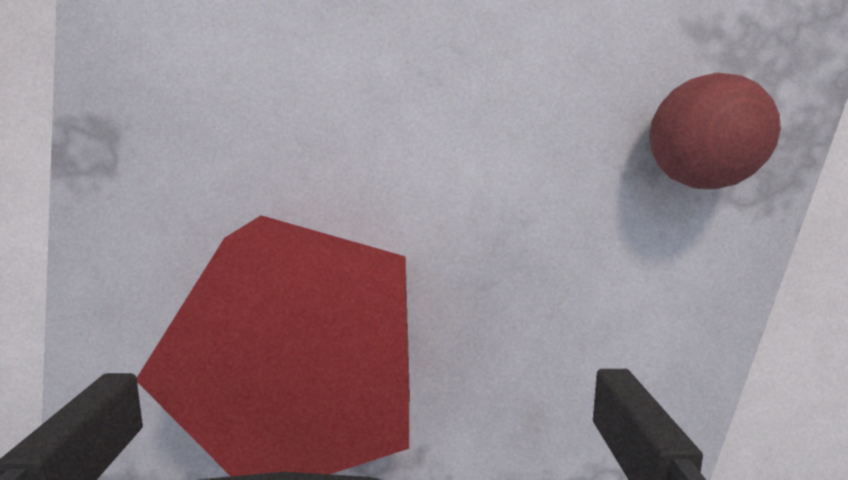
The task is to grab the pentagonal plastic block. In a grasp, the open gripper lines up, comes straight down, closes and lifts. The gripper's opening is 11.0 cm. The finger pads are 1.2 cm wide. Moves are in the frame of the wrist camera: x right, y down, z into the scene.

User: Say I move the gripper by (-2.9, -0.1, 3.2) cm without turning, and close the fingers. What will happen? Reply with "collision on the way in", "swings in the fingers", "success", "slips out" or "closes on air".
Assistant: success

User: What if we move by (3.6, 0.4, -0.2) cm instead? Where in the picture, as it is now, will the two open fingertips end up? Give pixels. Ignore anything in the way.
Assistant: (289, 421) and (744, 416)

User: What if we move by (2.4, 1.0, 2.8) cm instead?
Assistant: (273, 404) and (641, 400)

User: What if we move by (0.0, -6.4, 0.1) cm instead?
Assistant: (142, 135) and (593, 136)

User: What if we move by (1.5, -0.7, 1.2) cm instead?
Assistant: (223, 360) and (637, 357)

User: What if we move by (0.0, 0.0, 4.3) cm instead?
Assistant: (213, 359) and (550, 356)
